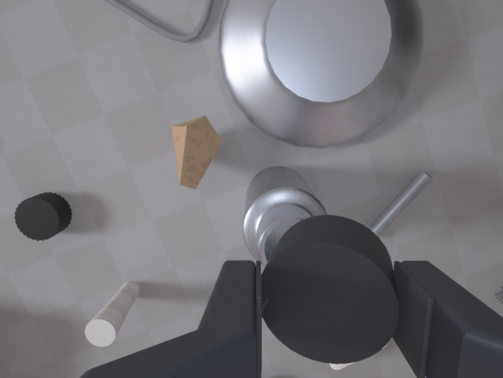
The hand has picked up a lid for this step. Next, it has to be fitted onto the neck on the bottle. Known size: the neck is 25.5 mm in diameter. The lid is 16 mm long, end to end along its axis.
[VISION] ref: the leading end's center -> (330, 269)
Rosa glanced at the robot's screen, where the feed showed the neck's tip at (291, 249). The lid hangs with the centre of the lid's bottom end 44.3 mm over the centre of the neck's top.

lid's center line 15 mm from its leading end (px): (324, 303)
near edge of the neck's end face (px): (280, 220)
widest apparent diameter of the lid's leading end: 120 px
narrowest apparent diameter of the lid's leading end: 102 px
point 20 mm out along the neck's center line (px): (297, 272)
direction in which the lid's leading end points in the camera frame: [0.29, -0.28, 0.91]
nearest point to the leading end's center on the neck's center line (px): (307, 313)
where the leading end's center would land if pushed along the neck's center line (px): (306, 218)
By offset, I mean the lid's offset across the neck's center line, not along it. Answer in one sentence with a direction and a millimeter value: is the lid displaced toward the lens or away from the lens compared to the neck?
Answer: It is displaced 9.9 mm toward the lens.
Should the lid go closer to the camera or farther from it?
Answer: Farther
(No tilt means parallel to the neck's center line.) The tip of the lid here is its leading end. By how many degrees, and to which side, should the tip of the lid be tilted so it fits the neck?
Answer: 17° to the left
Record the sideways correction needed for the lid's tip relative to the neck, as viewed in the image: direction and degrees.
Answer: Left, 17°
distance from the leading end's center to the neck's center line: 13.6 mm
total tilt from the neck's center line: 17 degrees
